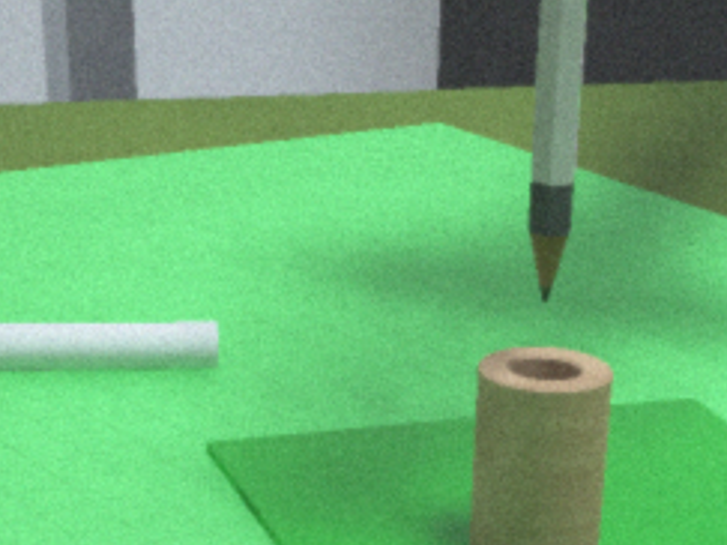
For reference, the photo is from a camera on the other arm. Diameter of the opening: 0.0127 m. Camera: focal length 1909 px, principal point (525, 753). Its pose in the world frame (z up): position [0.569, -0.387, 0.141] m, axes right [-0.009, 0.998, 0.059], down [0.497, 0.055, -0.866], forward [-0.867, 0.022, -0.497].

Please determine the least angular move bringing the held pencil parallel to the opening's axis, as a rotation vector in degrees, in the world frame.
[0, 0, 0]

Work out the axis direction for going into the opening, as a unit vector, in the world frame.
[0.00, 0.00, -1.00]

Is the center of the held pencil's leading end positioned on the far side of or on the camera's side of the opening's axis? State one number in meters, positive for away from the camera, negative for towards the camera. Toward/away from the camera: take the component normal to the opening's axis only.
0.001

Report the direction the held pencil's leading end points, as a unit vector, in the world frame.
[0.00, 0.00, -1.00]

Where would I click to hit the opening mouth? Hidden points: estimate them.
(545, 367)

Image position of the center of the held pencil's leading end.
(544, 302)

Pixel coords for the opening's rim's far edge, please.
(546, 355)

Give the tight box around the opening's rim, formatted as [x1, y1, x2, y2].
[508, 355, 582, 379]

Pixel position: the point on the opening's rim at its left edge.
(508, 365)

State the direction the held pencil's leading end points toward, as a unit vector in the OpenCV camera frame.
[-0.06, 0.87, 0.50]

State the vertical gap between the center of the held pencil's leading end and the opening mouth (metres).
0.011

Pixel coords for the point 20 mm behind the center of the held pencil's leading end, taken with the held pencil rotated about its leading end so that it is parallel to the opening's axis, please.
(552, 182)

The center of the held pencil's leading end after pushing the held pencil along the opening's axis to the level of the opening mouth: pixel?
(540, 366)
